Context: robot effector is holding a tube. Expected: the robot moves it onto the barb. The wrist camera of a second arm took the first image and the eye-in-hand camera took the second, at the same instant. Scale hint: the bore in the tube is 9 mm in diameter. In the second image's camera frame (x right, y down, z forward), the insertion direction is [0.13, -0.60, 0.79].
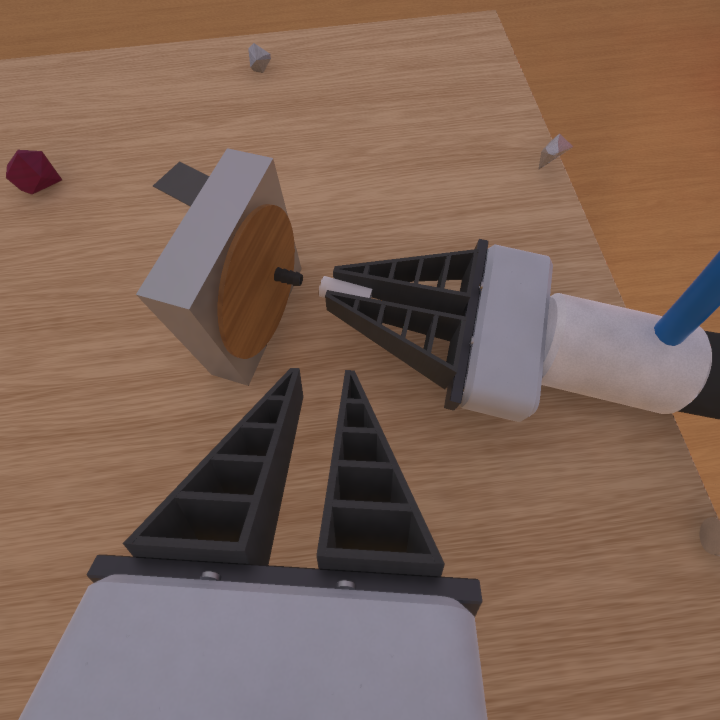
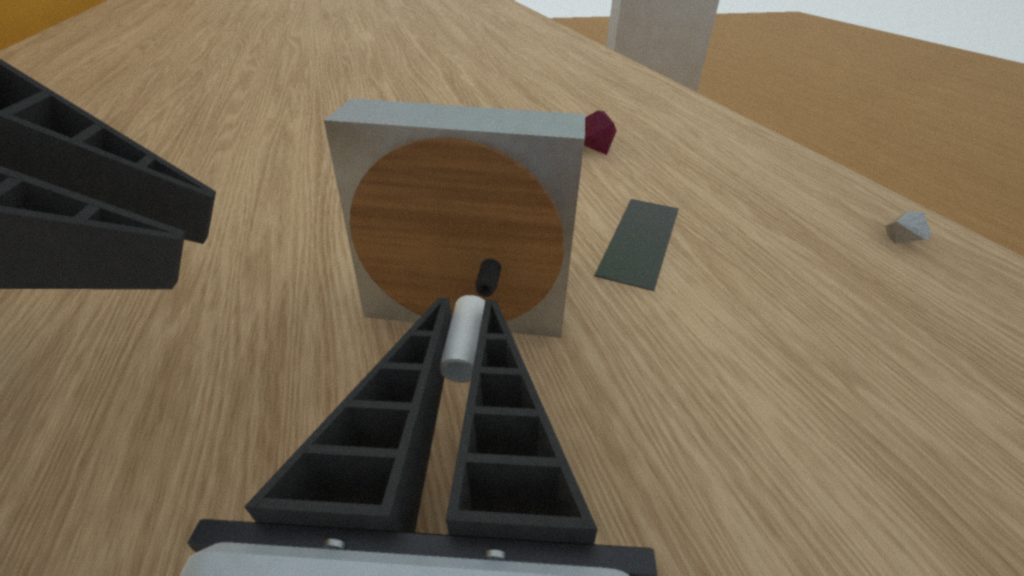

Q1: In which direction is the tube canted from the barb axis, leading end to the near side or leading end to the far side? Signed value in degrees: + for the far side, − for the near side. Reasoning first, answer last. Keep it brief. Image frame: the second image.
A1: Leading end at [472, 307]
20 mm back along its center line: [462, 350]
If it were straight, that would be at [460, 346]
The difference has a component of 3.4 px to the far side
At about 2.16 px/mm, that's 3.4 / 2.16 = 1.6 mm
Its tail end leans asin(1.6 / 20) = 5° that way, so its leading end points to the near side
So: -5
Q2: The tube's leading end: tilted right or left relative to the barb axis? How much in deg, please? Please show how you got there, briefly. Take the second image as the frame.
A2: Leading end at [472, 307]
20 mm back along its center line: [462, 350]
If it were straight, that would be at [460, 346]
The difference has a component of 3.3 px right
At about 3.09 px/mm, that's 3.3 / 3.09 = 1.1 mm
Its tail end leans asin(1.1 / 20) = 3° that way, so its leading end points left
So: Left, 3°
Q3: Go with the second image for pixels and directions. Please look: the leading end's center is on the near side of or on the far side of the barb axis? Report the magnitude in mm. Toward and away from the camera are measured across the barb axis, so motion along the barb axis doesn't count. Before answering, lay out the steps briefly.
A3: The second image: leading end at [472, 307], barb at [484, 290]
The first image: leading end at [321, 286], barb at [301, 280]
Let g be the gap along the axis, d the offset away from the second image's camera, and s the offset to the right in the second image
s ≈ -2.7 mm
In the second image it looks 7.0 mm out along the axis: 0.63 g + 0.78 d + 0.01 s = 7.0
In the first image it looks 12.0 mm out along the axis: 0.95 g + 0.23 d + 0.23 s = 12.0
Solving: g = 13.8 mm, d = -2.1 mm
So: Near side, 2.1 mm
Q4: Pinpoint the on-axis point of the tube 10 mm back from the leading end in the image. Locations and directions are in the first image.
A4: [338, 290]
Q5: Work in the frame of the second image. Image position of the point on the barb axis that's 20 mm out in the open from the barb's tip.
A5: [475, 324]
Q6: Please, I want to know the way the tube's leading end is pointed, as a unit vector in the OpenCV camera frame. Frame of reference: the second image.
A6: [0.09, -0.67, 0.73]
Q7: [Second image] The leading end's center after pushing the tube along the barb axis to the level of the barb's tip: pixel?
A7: [479, 283]
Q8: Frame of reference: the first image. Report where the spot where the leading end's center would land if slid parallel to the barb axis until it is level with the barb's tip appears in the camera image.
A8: [298, 280]
